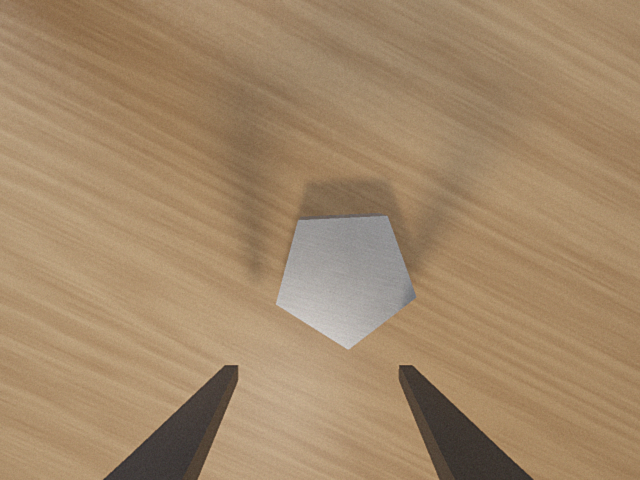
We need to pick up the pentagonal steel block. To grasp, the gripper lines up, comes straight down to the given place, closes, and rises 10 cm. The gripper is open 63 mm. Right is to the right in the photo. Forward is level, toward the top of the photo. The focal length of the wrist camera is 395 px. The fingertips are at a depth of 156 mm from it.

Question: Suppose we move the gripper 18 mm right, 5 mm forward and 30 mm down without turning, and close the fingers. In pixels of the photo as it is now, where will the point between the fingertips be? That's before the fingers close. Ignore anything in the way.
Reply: (356, 331)

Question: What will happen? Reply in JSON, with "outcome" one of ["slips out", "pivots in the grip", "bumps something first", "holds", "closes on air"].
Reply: {"outcome": "slips out"}

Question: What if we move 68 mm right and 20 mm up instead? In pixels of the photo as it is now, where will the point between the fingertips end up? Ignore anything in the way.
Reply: (517, 398)

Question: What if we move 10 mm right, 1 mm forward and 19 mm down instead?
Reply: (340, 350)

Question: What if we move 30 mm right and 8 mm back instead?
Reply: (393, 390)

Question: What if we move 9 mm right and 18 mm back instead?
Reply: (340, 414)

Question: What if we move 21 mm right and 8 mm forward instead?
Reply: (372, 352)

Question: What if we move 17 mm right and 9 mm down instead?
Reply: (359, 361)

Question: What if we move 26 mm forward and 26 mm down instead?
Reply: (318, 291)
